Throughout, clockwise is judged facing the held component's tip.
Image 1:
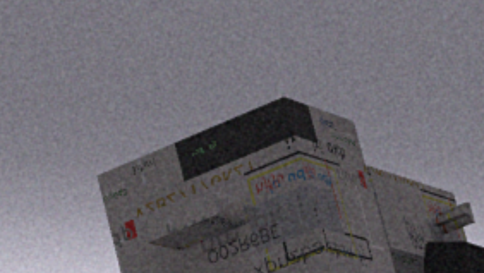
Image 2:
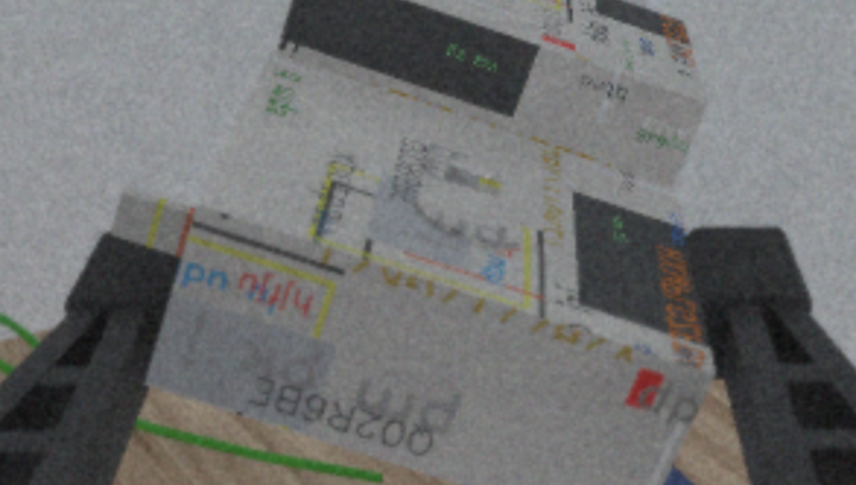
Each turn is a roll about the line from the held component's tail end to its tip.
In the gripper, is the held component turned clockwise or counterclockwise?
counterclockwise
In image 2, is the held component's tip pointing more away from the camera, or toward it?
away
